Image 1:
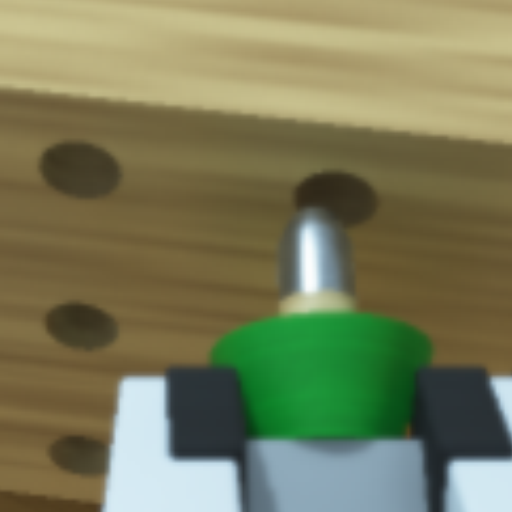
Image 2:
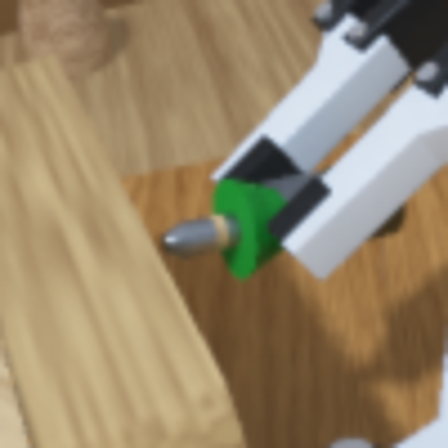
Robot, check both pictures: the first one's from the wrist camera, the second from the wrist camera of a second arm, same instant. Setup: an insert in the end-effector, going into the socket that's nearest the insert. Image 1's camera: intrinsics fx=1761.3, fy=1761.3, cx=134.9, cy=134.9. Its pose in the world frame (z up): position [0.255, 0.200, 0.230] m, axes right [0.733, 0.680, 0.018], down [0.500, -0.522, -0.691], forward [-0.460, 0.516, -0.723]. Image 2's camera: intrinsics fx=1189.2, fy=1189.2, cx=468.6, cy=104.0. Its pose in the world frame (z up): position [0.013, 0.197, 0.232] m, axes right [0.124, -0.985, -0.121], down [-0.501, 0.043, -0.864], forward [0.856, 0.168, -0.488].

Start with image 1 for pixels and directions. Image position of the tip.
(313, 217)
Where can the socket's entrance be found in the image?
(335, 200)
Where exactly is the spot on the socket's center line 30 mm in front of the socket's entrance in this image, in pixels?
(314, 454)
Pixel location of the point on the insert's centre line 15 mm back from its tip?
(321, 361)
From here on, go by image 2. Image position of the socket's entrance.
(147, 249)
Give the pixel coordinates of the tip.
(166, 244)
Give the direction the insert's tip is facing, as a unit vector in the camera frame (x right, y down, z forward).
[-0.81, 0.15, -0.57]
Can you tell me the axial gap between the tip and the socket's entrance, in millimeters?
3.5
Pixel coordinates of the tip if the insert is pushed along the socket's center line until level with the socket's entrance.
(148, 250)
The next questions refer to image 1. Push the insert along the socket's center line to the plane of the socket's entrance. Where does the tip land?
(315, 190)
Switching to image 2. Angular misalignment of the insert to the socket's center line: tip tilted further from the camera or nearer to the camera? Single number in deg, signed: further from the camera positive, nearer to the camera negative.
-14.7
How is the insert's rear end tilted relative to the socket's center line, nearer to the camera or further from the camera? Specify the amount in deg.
14.7 degrees further
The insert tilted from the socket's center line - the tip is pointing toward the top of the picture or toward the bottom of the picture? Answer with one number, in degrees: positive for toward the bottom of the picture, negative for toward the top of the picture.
-7.8
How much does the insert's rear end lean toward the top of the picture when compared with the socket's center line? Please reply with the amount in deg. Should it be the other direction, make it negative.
-7.8
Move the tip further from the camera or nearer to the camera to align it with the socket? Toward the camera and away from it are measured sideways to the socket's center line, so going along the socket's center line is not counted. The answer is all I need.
further
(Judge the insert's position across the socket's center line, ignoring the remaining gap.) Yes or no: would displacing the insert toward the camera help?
No
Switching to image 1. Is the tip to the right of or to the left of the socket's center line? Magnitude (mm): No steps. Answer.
2.0 mm left
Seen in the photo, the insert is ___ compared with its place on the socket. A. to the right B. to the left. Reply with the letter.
B
